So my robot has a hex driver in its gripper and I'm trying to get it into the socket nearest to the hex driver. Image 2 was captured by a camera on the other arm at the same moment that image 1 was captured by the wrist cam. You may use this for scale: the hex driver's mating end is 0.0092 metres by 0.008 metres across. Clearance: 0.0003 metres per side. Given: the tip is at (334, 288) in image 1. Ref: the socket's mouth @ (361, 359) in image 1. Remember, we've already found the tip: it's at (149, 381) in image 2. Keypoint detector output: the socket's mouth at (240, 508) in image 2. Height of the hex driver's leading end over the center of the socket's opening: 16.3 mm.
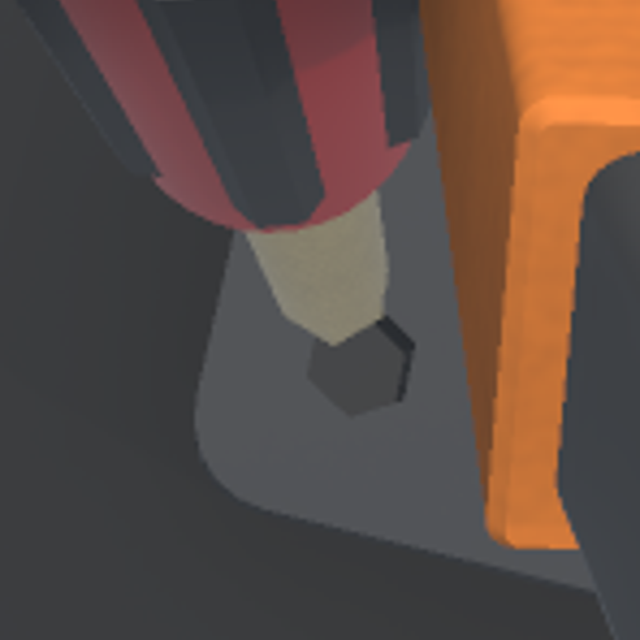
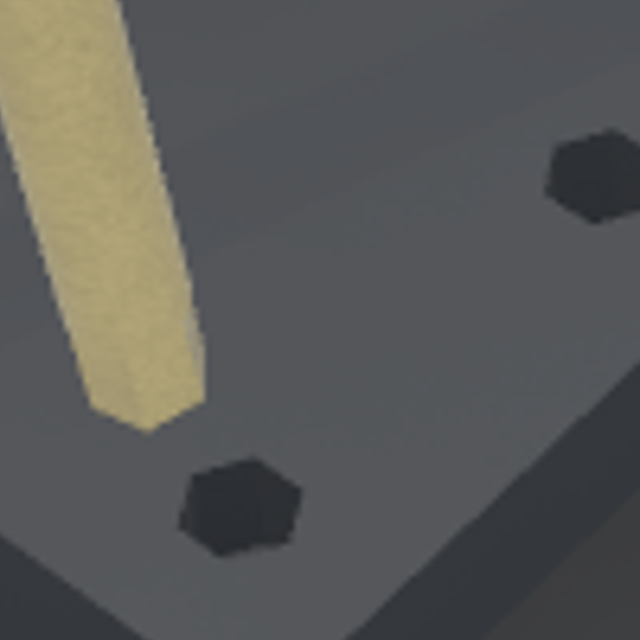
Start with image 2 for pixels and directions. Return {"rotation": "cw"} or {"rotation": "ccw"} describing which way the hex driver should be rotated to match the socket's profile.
{"rotation": "cw"}
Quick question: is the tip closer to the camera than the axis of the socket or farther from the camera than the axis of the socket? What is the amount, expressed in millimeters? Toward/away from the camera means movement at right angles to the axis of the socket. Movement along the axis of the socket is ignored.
0.1 mm closer
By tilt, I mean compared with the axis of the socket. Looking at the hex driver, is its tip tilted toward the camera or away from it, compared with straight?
away
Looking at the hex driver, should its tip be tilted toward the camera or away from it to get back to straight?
toward
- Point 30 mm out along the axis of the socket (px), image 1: (386, 326)
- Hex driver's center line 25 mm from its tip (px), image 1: (319, 241)
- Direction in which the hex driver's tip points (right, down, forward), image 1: [0.08, 0.36, 0.93]
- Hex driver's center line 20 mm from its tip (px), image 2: (101, 212)
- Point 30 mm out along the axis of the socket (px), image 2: (208, 245)
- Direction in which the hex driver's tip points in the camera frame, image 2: [0.08, 0.44, 0.89]
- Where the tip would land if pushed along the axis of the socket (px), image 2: (169, 518)
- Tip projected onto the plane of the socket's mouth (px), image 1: (323, 308)
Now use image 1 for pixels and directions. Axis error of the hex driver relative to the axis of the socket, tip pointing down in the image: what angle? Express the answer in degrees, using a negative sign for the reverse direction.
1
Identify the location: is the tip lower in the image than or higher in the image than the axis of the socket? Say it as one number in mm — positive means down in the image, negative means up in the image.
-4.3
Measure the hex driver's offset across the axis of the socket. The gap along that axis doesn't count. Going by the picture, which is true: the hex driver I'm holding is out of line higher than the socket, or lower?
higher
